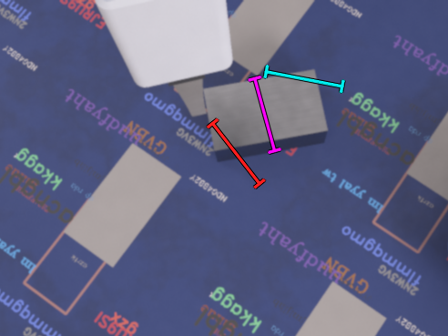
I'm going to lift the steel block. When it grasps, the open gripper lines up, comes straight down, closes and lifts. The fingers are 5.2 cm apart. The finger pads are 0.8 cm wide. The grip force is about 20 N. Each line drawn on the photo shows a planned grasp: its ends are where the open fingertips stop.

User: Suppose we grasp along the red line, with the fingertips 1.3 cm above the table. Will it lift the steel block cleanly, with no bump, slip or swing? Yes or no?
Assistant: No
